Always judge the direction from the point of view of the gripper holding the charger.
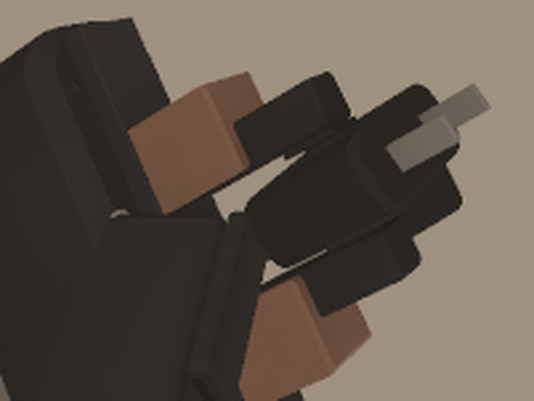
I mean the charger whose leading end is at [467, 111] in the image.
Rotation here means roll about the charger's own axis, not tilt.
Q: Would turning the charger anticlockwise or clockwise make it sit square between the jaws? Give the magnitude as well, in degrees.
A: Anticlockwise, 11°
